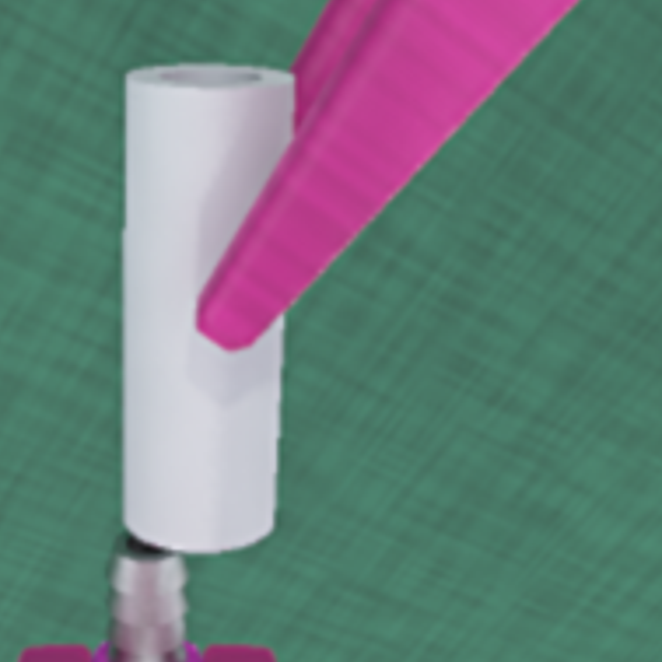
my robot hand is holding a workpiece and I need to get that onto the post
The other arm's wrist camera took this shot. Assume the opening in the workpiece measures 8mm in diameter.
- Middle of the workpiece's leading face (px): (198, 521)
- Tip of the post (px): (147, 543)
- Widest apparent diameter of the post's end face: 66 px
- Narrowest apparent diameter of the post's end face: 37 px
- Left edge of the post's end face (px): (113, 543)
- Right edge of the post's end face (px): (180, 544)
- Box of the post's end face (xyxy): [113, 525, 180, 562]
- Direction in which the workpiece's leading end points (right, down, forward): [-0.01, 0.91, 0.42]
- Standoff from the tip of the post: 2.4 mm
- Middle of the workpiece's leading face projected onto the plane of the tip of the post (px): (198, 544)
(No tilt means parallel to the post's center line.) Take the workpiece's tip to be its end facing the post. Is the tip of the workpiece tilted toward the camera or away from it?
toward
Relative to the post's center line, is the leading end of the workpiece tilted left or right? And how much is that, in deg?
0°
